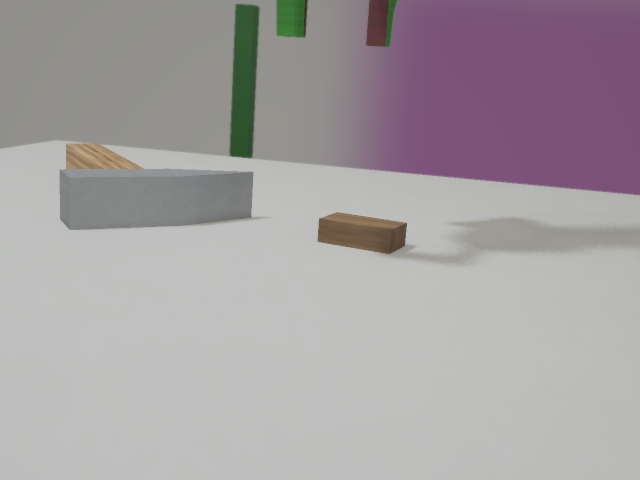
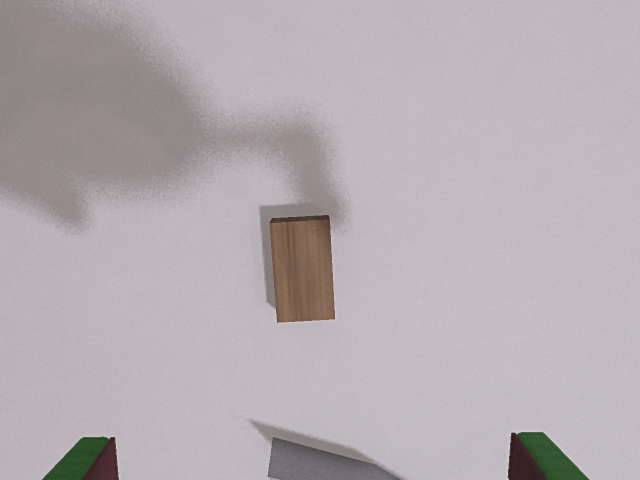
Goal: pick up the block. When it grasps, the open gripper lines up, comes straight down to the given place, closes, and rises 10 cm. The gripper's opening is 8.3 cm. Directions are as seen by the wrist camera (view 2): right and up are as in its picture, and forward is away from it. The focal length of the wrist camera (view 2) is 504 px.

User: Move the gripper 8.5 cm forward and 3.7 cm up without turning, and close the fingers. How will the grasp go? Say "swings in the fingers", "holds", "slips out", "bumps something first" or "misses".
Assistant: holds

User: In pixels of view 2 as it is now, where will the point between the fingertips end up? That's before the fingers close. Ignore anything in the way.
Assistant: [316, 264]

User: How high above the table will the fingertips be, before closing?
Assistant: 0.7 cm

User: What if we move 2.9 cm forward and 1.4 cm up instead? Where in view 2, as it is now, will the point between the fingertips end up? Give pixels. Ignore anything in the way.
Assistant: [315, 358]

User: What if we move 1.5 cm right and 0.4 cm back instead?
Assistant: [388, 465]
